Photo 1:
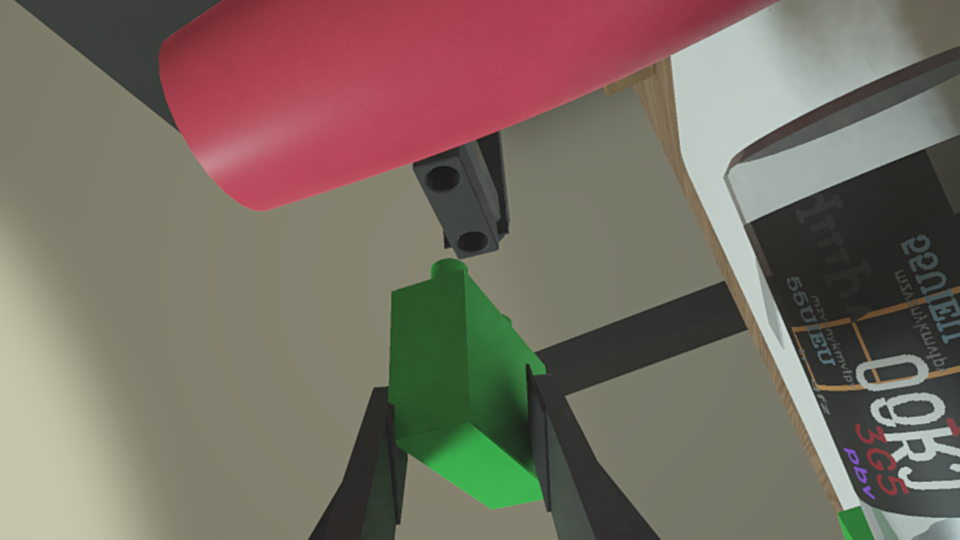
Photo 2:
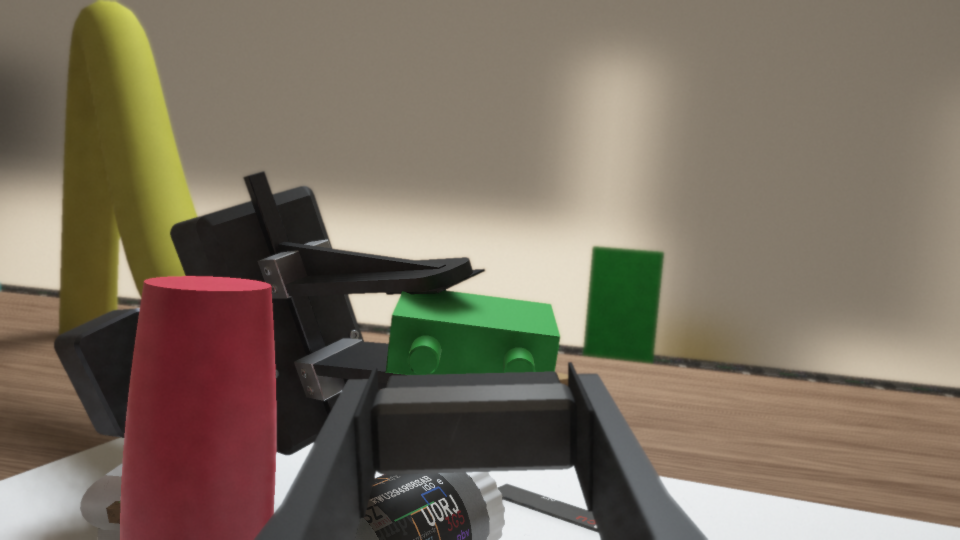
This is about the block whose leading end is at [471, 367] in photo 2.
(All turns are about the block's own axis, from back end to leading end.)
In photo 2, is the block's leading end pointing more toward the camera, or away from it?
Toward
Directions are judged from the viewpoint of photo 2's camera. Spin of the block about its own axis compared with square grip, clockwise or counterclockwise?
Clockwise
